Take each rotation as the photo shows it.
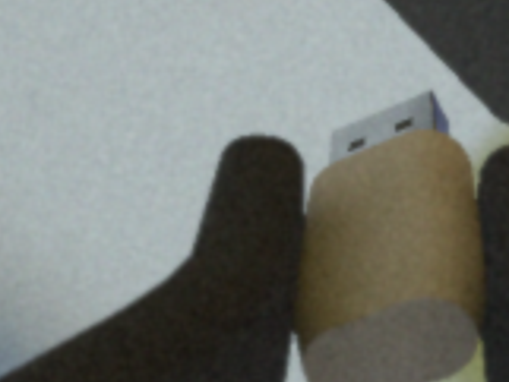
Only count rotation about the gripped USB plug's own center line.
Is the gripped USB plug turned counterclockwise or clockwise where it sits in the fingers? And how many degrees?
counterclockwise, 26.6°
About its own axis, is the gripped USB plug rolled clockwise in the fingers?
no
